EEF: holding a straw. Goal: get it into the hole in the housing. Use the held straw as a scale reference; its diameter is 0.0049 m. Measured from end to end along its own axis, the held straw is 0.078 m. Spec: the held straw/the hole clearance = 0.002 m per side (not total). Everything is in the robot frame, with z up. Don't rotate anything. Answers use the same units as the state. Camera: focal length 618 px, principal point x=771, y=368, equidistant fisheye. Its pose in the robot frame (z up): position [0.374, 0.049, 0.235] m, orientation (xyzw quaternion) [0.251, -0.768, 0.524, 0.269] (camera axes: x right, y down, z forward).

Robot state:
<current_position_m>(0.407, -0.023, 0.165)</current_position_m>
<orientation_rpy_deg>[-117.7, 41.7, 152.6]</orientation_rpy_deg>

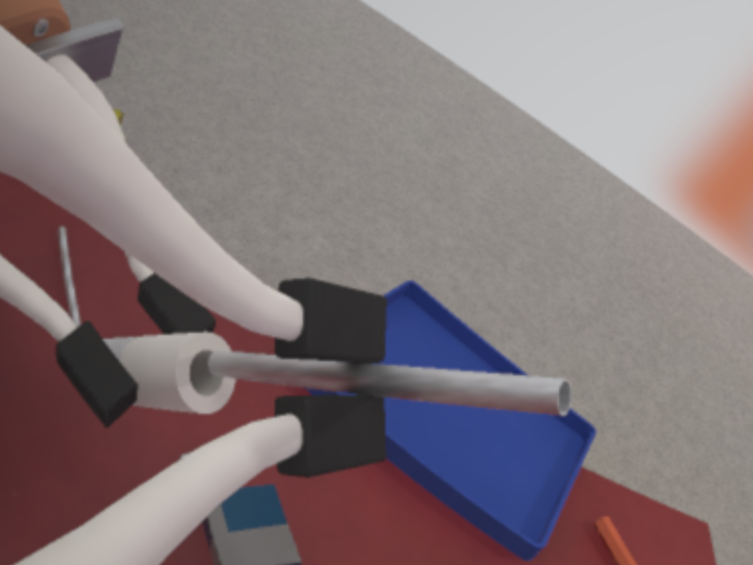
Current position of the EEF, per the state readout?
(0.407, -0.023, 0.165)
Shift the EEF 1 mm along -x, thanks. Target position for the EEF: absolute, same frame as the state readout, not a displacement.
(0.406, -0.023, 0.165)
